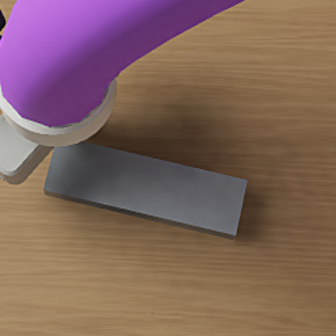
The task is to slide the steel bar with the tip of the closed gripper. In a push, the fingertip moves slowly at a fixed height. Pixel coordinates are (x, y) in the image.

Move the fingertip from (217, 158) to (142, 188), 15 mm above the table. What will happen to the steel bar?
It slides, and turns clockwise by about 15° (seen from above).
